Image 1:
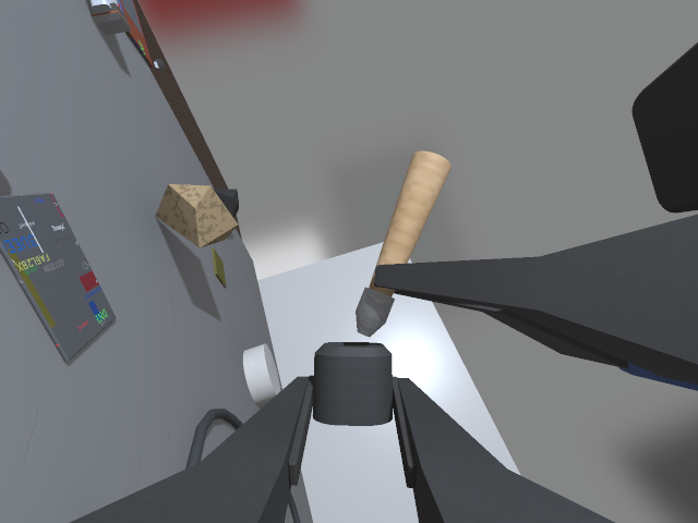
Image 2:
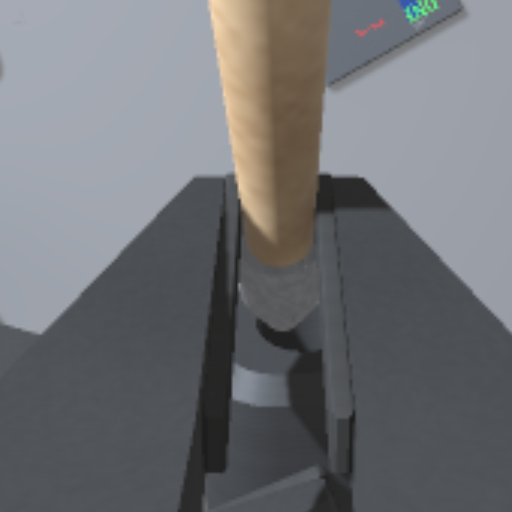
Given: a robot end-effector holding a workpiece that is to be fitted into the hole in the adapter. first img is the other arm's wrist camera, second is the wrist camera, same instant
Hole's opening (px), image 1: (352, 344)
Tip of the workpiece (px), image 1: (363, 334)
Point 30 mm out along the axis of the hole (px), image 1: (354, 227)
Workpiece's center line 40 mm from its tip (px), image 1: (422, 185)
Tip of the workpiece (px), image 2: (282, 314)
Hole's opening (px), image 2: (301, 322)
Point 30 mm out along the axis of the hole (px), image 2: (303, 28)
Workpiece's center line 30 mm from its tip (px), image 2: (273, 74)
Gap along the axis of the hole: 2.6 mm
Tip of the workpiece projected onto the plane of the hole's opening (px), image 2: (282, 339)
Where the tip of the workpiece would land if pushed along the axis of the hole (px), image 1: (363, 345)
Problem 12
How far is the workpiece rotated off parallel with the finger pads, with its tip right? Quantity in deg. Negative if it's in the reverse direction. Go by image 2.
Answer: 2
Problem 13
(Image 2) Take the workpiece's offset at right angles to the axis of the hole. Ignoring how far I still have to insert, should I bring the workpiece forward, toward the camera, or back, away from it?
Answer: I should bring it back.
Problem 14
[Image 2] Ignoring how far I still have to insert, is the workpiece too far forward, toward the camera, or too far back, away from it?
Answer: It's too far forward.
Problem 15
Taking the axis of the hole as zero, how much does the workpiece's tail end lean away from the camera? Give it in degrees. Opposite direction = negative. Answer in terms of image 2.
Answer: -22
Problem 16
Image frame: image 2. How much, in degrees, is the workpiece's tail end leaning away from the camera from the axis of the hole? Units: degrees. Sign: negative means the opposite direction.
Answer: -22
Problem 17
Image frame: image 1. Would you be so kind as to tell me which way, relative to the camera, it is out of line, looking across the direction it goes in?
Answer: Toward the camera
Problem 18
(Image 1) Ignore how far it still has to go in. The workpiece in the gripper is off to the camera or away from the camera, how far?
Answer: To the camera, 2.1 mm.
